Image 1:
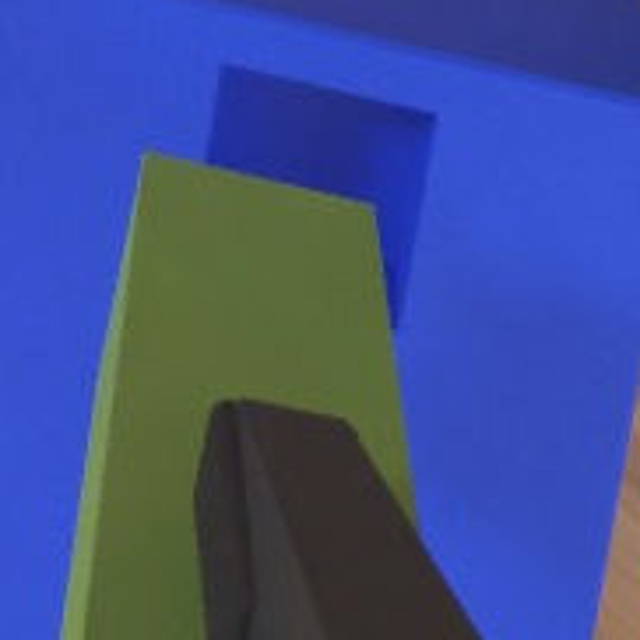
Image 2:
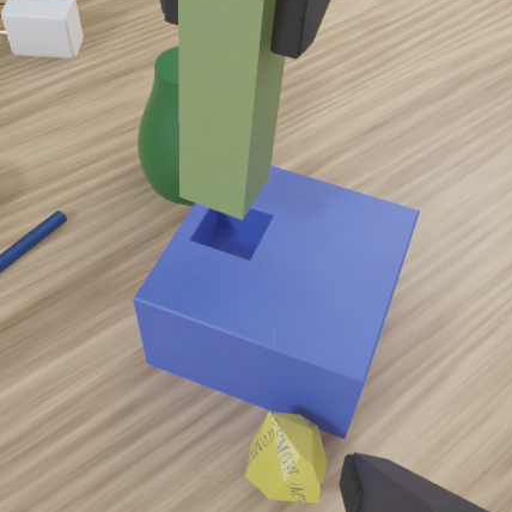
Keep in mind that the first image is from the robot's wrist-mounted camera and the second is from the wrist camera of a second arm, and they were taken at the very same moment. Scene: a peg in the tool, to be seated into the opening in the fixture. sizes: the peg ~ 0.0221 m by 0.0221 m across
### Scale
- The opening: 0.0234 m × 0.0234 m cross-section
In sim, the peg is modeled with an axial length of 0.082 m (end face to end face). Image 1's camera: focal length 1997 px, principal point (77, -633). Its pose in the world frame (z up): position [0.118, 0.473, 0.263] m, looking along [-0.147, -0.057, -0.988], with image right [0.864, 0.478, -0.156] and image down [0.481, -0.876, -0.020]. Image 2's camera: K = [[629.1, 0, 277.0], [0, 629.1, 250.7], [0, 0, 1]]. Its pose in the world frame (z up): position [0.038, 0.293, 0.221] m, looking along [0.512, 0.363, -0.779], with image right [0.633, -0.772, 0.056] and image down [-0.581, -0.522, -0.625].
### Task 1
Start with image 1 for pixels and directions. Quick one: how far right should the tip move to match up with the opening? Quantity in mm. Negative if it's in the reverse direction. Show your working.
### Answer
Tip at (235, 290), opening at (308, 197)
Gap along the axis ≈ 26.2 mm
Pushed straight in, it lands at (254, 184)
Its miss has a component of 56.1 px left
Scale that way ≈ 9.4 px/mm
Offset = 56.1 / 9.4 = 6.0 mm
Answer: 6.0
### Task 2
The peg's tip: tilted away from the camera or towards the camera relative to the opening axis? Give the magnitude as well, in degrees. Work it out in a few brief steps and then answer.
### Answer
If it were straight, the peg would be seen about 24° from end-on
It's seen about 26° from end-on
Its rear end leans 26 - 24 = 2° away from the camera, so its tip points towards the camera
Answer: Towards, 2°
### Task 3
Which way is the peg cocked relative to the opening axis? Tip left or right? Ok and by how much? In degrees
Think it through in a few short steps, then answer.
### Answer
Tip at (235, 290)
10 mm back along its center line: (234, 343)
If it were straight, that would be at (226, 338)
The difference has a component of 8.5 px right
At about 11.23 px/mm, that's 8.5 / 11.23 = 0.8 mm
Its rear end leans asin(0.8 / 10) = 5° that way, so its tip points left
Answer: Left, 5°
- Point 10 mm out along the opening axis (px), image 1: (304, 235)
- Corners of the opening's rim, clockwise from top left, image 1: (221, 64), (436, 115), (397, 331), (183, 277)
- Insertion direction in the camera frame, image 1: [0.16, 0.02, 0.99]
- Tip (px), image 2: (225, 187)
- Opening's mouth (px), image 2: (232, 227)
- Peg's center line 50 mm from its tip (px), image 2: (234, 50)
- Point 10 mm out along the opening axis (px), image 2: (232, 208)
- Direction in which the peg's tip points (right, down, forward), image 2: [-0.11, 0.67, 0.74]
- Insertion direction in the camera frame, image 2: [-0.06, 0.62, 0.78]
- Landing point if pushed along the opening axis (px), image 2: (226, 238)
